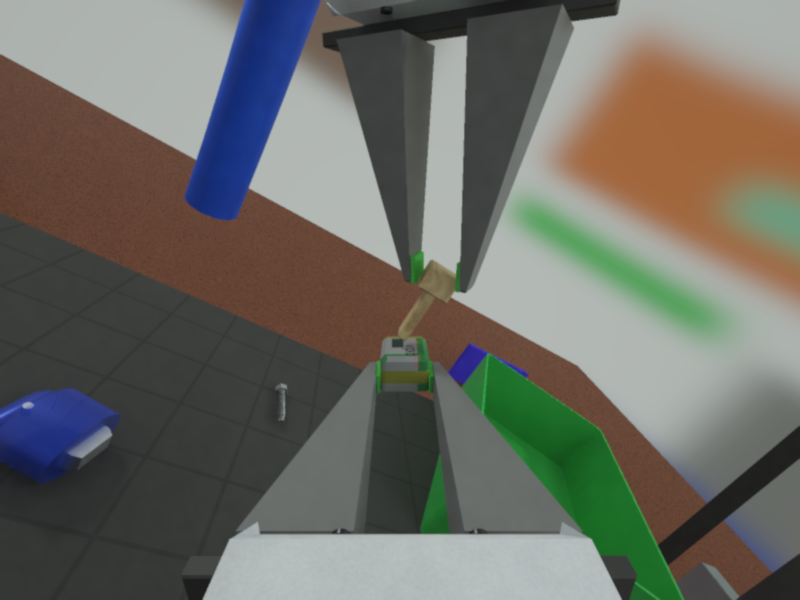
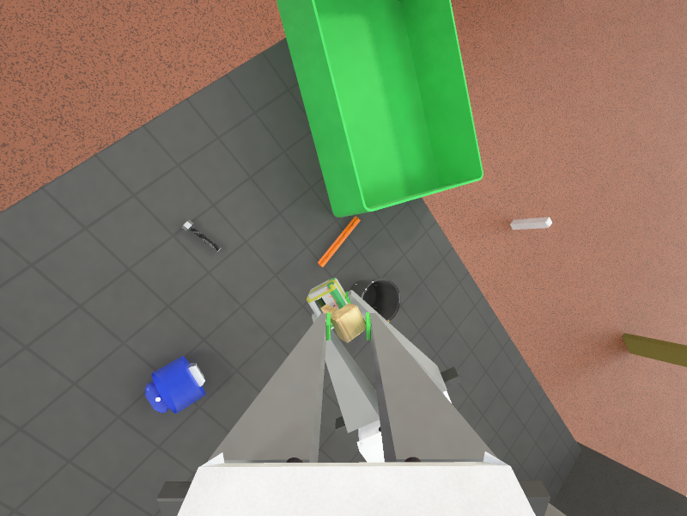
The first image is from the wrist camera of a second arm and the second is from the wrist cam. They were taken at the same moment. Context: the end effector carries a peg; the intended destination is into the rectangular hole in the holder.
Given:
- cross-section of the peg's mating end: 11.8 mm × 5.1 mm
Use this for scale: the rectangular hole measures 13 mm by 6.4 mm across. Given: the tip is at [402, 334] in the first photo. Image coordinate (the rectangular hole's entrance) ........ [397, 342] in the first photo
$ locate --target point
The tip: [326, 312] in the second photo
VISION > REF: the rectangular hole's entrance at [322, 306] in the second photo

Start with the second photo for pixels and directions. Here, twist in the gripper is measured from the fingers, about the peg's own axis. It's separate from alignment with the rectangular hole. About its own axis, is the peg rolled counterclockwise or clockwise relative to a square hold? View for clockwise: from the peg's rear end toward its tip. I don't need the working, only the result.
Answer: Counterclockwise
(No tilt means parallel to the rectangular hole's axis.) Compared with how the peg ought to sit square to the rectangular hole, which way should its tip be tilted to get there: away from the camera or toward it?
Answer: Toward it
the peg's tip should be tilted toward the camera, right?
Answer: yes
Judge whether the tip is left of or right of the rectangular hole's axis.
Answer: Right
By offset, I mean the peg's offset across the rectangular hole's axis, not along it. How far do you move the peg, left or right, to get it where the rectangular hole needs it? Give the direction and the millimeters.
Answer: 4.4 mm left
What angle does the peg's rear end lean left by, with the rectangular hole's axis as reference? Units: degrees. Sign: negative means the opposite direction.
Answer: -24
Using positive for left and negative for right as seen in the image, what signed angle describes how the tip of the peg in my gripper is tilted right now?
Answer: 24°
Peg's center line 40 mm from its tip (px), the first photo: [443, 272]
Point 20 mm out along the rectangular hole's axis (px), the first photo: [397, 307]
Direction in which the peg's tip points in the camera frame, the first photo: [-0.52, 0.80, 0.29]
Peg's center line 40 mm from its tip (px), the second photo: [351, 324]
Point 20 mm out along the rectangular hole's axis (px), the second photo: [318, 318]
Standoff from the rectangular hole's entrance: 5.9 mm
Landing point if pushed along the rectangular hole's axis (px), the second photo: [327, 309]
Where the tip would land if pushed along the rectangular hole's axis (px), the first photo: [402, 345]
